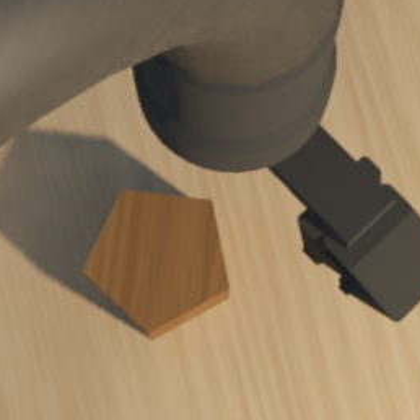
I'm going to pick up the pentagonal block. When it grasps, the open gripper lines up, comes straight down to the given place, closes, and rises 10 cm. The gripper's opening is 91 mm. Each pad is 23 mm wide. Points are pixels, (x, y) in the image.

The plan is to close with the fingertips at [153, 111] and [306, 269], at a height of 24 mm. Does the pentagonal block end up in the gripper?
No
